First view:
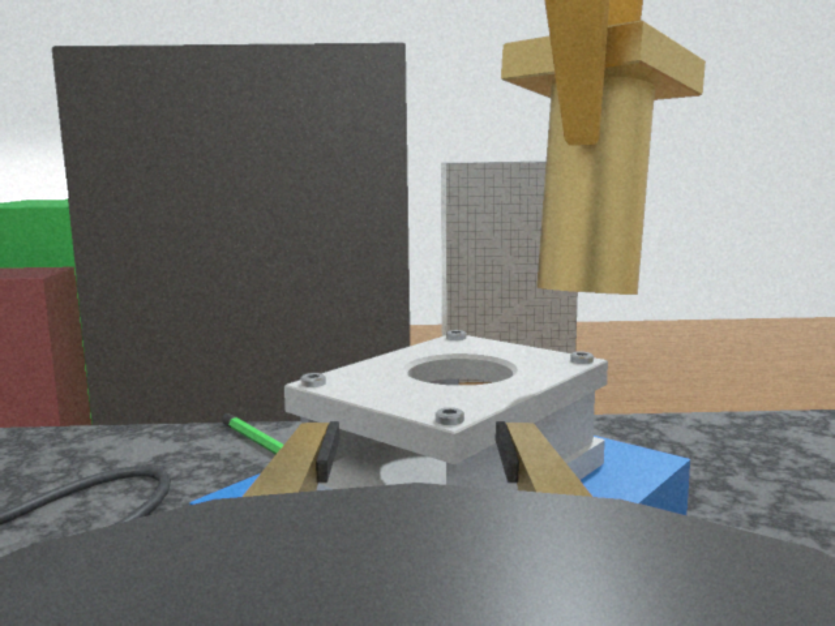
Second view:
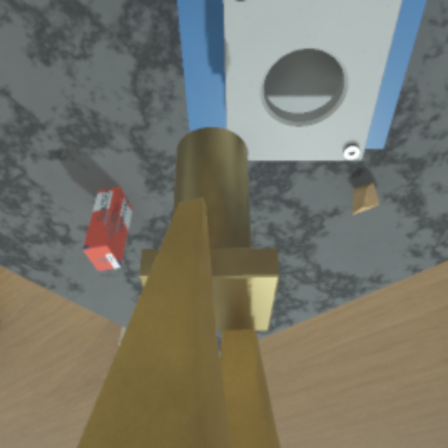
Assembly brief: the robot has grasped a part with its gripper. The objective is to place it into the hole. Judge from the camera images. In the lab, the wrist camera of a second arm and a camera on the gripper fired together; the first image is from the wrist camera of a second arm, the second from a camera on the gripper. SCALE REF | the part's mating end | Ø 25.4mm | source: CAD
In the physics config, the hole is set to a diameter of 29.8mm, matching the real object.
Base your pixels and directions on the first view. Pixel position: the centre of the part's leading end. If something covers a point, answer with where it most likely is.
[586, 290]

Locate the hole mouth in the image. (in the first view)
[460, 368]

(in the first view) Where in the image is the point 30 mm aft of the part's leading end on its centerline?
[595, 173]

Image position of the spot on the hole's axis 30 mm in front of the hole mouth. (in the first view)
[459, 263]

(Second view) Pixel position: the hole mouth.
[303, 89]

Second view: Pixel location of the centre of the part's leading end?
[212, 153]

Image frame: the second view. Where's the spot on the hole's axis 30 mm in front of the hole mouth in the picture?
[310, 140]

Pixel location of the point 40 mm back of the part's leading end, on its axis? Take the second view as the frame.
[211, 248]

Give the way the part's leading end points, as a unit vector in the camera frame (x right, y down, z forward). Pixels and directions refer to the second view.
[0.00, -0.87, 0.49]

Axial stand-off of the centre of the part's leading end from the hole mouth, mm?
24 mm

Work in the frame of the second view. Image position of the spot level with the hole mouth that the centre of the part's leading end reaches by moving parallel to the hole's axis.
[214, 113]

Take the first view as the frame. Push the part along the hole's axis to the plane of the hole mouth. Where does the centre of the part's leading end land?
[583, 381]

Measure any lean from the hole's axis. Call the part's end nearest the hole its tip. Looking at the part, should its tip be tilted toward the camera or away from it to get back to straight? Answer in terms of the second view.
away

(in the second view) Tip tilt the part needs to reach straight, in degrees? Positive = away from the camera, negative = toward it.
+9°

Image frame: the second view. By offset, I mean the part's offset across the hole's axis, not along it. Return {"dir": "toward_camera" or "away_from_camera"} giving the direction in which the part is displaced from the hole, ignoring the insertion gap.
{"dir": "away_from_camera"}

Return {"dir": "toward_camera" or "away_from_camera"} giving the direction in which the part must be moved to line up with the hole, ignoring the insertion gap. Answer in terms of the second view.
{"dir": "toward_camera"}

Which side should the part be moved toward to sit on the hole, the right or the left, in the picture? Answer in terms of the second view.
right

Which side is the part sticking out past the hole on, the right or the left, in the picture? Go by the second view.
left
